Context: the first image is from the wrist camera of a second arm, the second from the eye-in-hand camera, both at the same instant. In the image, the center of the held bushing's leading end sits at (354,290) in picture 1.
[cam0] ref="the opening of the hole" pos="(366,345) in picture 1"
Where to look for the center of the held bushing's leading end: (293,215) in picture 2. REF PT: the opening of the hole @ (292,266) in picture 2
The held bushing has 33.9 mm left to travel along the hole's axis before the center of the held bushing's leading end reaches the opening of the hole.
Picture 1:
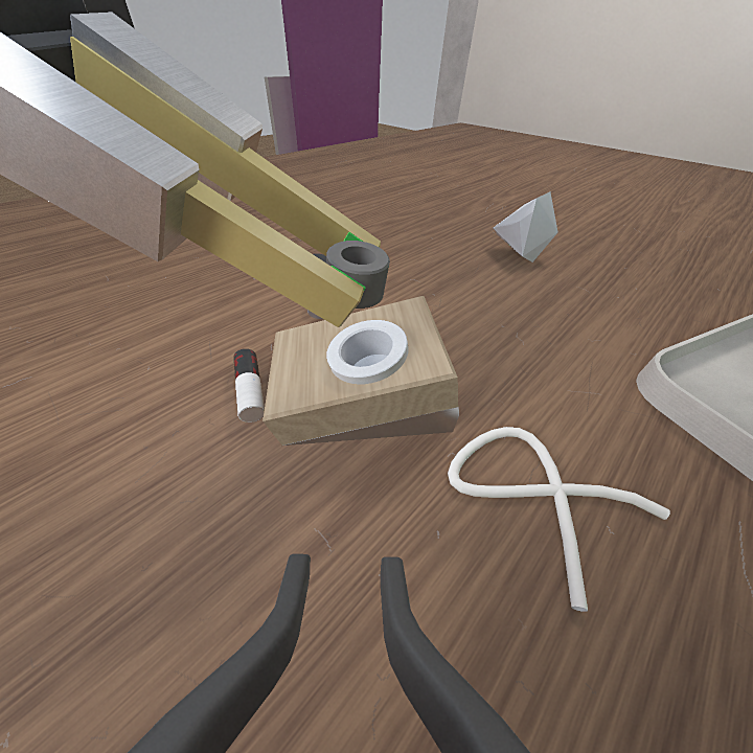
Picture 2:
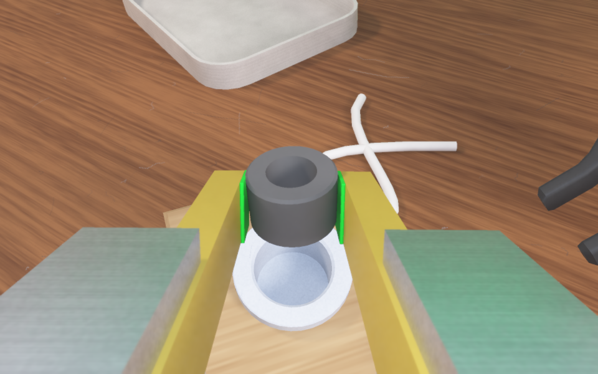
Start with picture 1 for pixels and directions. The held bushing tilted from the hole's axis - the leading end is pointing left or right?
Left
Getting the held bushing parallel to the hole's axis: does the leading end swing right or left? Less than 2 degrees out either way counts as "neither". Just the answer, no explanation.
Right
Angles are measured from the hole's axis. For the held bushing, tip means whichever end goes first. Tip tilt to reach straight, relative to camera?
5° toward the camera.
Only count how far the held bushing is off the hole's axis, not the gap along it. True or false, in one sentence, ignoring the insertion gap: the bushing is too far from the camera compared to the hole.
False, it is not too far from the camera.
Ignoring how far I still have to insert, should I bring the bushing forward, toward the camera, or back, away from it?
I should bring it back.
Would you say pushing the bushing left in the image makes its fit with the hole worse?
No
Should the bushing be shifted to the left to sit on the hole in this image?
Yes
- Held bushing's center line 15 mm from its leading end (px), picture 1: (358,259)
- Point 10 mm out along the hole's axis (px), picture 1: (361,331)
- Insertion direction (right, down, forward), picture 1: [0.21, 0.66, 0.72]
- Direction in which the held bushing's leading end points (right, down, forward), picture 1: [-0.13, 0.66, 0.74]
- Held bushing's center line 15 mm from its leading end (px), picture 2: (291,176)
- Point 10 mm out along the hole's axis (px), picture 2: (293,255)
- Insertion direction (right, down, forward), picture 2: [-0.02, 0.51, 0.86]
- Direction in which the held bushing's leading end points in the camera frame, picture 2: [0.03, 0.77, 0.64]
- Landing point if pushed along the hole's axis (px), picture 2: (293,259)
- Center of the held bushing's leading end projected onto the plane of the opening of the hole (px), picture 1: (370,345)
